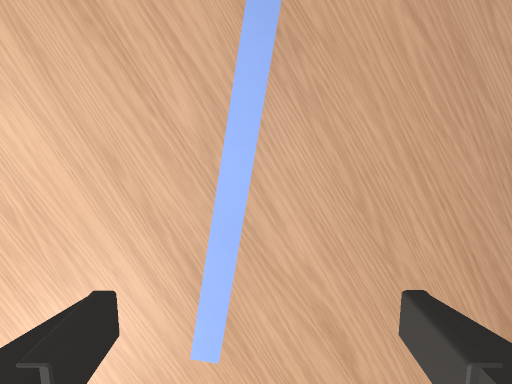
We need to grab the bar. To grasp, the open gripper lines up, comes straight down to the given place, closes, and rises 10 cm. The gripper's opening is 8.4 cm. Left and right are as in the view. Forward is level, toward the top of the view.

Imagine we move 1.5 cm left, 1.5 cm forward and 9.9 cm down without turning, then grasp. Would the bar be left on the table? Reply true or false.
true
